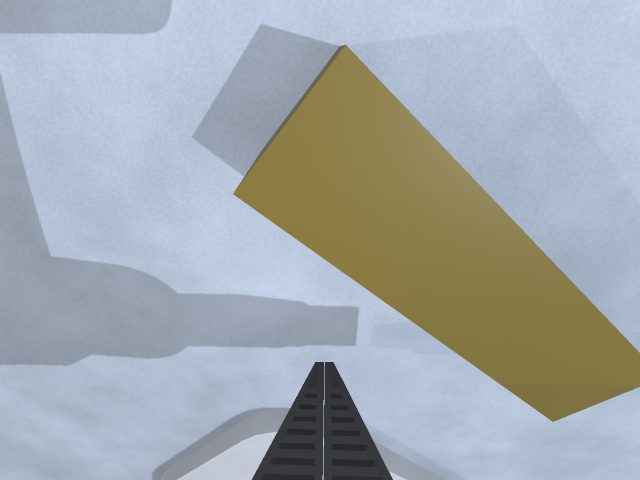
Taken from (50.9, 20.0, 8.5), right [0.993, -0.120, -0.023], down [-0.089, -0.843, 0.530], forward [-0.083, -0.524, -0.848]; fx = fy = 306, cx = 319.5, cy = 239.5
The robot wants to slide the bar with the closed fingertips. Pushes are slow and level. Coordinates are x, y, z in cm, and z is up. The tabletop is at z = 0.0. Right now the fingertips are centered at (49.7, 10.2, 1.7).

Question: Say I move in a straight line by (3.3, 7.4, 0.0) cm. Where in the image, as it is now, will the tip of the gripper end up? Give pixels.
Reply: (433, 163)

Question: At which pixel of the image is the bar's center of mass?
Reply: (464, 265)

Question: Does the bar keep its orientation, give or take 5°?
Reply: No.
